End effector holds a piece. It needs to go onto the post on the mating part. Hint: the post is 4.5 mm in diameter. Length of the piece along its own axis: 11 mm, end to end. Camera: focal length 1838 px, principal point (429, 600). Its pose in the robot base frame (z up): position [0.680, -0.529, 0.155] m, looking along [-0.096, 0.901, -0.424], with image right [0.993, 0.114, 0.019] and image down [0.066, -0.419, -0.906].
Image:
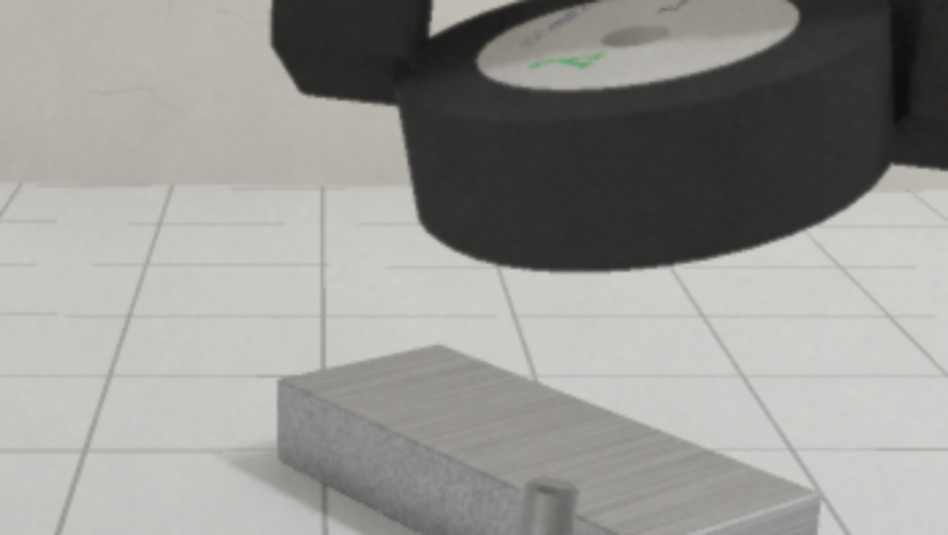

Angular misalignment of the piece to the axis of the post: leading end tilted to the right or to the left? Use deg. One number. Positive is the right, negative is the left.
14.0

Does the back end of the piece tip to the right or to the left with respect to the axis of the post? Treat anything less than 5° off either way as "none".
Left

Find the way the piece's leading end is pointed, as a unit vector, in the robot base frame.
[0.17, 0.13, -0.98]

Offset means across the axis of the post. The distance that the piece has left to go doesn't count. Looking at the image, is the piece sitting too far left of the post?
No

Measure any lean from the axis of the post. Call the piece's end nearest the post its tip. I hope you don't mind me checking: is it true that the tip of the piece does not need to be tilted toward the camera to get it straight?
No

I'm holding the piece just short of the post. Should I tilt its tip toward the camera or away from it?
Toward the camera.

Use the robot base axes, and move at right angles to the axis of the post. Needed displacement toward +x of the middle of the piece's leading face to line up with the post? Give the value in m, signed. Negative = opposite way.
-0.004

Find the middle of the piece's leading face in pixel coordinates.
(651, 182)

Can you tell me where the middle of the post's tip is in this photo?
(552, 482)

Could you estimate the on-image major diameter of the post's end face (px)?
44 px

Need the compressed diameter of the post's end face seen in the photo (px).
10 px

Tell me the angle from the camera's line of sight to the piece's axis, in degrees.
70.5°

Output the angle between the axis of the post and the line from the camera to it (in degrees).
77.0°

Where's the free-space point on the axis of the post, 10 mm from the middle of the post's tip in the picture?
(569, 359)

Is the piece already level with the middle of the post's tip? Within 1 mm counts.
No

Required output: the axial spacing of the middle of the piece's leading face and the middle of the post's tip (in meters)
0.024 m

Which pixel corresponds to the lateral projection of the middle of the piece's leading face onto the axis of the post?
(594, 175)

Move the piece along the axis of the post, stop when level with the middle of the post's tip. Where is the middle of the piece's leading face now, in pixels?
(607, 489)
